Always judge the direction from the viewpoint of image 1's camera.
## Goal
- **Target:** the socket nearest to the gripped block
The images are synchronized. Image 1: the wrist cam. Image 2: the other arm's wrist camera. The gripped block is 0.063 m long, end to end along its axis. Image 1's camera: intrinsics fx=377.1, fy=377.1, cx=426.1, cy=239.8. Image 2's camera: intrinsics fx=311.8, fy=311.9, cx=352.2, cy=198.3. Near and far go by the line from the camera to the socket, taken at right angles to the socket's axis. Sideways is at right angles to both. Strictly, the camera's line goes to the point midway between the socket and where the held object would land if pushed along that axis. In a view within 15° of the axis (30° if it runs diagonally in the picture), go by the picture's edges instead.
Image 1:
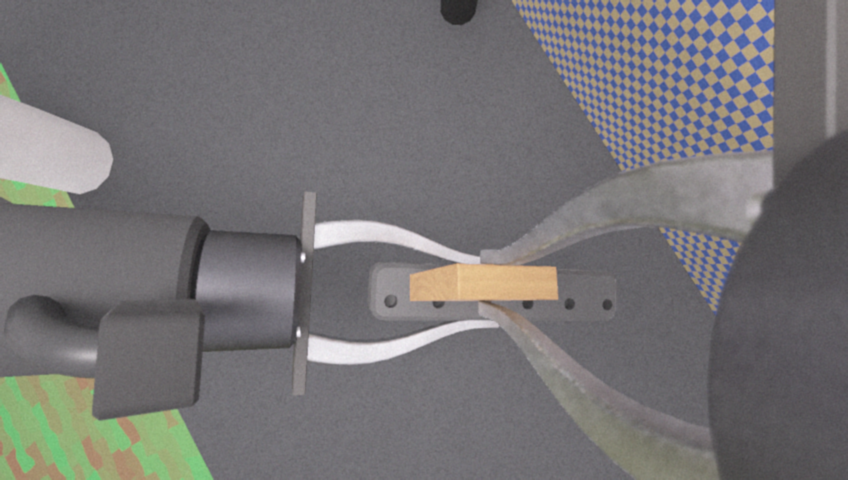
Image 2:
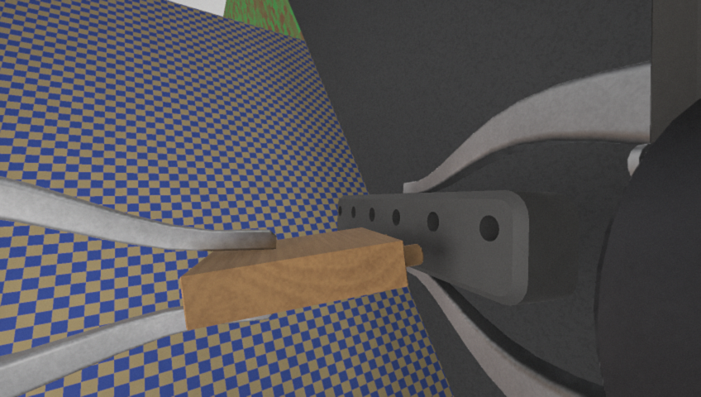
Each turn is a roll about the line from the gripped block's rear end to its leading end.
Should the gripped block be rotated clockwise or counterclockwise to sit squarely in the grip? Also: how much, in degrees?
0°

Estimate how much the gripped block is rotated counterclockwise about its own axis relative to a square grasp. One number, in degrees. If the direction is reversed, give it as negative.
0
